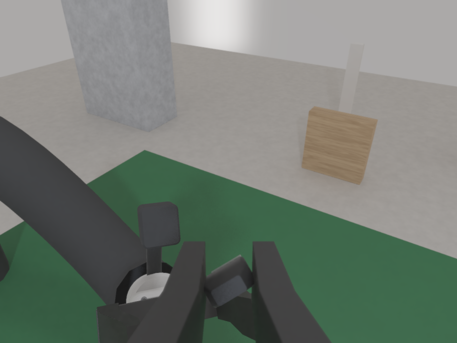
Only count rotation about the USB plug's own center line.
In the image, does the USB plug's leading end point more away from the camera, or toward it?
away
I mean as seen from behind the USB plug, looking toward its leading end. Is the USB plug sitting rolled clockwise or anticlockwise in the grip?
anticlockwise
